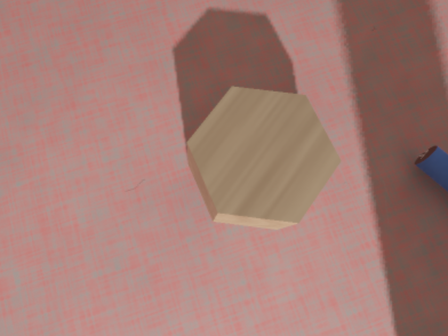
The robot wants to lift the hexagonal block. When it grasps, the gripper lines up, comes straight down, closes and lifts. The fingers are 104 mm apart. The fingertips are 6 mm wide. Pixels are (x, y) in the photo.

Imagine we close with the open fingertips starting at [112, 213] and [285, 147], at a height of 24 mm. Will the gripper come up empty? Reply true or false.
true
